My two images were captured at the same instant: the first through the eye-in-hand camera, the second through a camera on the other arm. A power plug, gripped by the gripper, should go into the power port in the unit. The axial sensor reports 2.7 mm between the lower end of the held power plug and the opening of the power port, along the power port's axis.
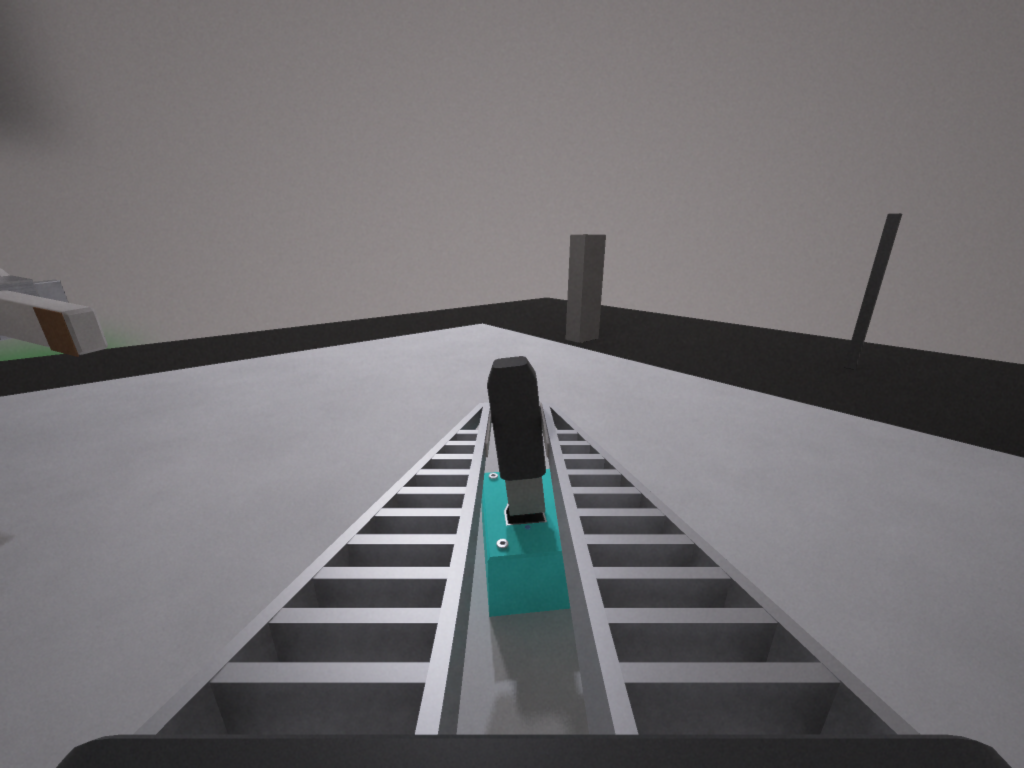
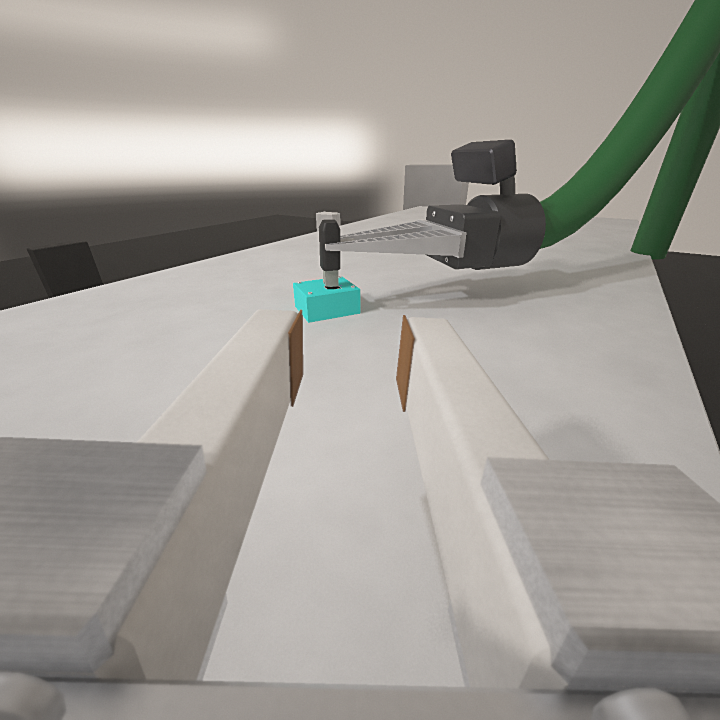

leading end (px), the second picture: (330, 284)
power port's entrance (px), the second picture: (332, 287)
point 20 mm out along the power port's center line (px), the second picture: (331, 266)

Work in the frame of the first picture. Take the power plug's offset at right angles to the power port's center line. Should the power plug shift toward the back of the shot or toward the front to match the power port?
Toward the front

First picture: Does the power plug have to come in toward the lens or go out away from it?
in
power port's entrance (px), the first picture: (524, 511)
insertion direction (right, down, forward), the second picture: [0.00, 0.87, 0.50]
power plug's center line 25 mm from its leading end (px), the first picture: (520, 447)

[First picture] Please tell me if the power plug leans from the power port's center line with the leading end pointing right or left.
right

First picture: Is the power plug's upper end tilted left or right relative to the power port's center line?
left
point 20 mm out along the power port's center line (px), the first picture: (524, 467)
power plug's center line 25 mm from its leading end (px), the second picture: (330, 258)
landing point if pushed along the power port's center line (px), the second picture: (330, 286)
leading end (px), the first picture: (527, 504)

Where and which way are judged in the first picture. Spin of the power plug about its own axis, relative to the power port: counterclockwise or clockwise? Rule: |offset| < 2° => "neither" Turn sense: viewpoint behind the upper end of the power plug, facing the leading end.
clockwise
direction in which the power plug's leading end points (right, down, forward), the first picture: [0.11, 0.94, 0.33]
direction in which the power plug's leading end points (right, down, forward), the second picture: [-0.03, 0.81, 0.59]
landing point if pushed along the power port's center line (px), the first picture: (527, 510)
